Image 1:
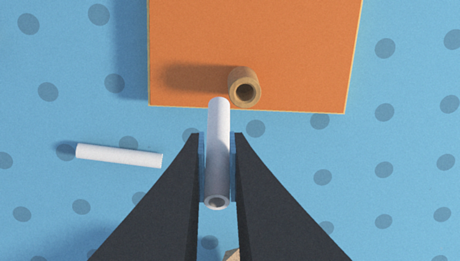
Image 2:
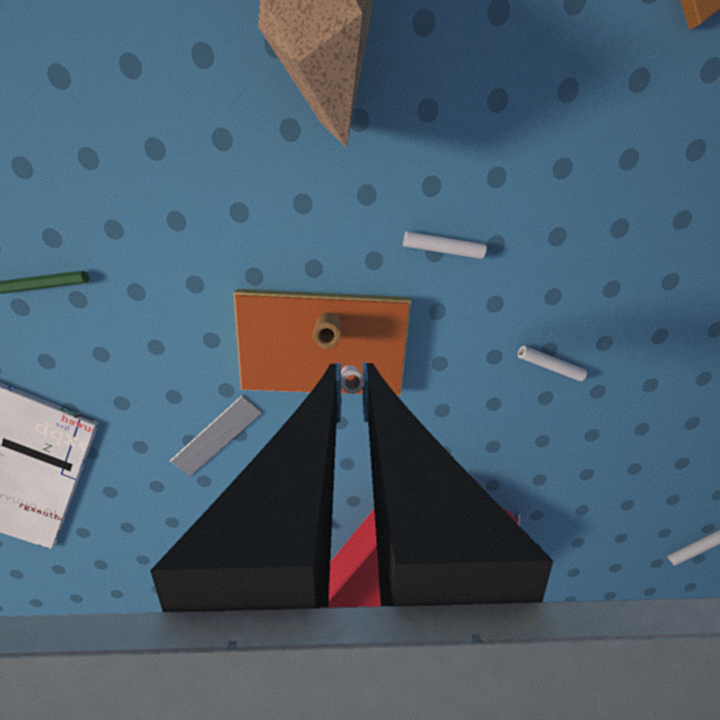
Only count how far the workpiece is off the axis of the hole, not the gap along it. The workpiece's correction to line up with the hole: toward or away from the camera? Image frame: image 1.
Away

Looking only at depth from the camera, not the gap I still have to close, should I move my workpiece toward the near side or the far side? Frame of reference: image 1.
Toward the far side.

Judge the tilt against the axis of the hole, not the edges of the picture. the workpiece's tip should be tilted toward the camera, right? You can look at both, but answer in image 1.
no

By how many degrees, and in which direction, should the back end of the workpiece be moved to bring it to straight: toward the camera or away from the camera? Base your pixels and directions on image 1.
21°, toward the camera

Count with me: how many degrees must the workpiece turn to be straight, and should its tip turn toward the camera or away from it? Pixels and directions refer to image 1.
21 degrees, away from the camera.

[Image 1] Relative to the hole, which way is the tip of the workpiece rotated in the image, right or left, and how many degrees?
Right, 4 degrees

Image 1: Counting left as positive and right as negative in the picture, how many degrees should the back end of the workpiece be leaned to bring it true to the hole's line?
-4°

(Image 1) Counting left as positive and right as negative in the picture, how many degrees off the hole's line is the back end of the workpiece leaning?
4°

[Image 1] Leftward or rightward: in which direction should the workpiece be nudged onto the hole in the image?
Rightward
